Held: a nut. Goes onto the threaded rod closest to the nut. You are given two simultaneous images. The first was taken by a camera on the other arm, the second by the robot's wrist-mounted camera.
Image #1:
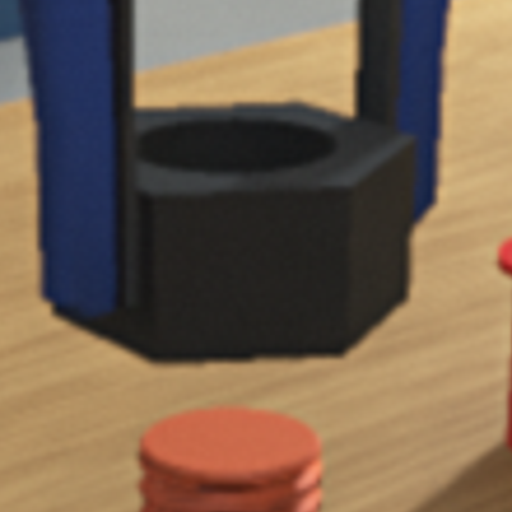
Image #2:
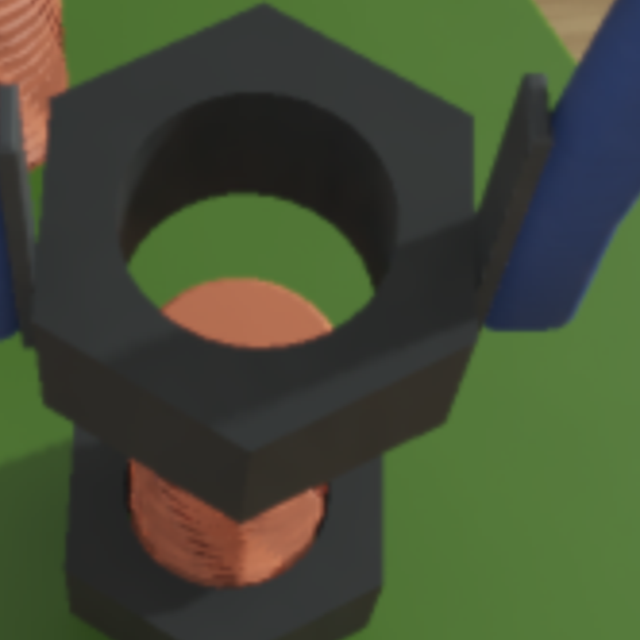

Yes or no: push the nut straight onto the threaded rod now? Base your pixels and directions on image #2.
Yes. It's lined up and straight, so push it straight on.
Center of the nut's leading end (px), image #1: (230, 309)
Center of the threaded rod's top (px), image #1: (229, 438)
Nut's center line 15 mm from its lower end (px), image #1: (231, 164)
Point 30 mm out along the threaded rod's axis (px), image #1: (231, 157)
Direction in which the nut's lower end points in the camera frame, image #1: [0.03, 0.88, 0.47]
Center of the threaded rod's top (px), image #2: (239, 375)
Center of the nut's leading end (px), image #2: (247, 309)
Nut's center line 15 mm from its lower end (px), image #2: (256, 227)
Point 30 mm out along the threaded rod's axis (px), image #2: (256, 223)
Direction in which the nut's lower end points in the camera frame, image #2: [0.00, 0.40, 0.92]
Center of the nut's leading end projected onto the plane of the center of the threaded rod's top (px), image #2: (239, 375)
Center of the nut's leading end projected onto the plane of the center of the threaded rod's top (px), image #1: (229, 438)
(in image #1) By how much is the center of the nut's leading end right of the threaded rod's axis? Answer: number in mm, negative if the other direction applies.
0.0
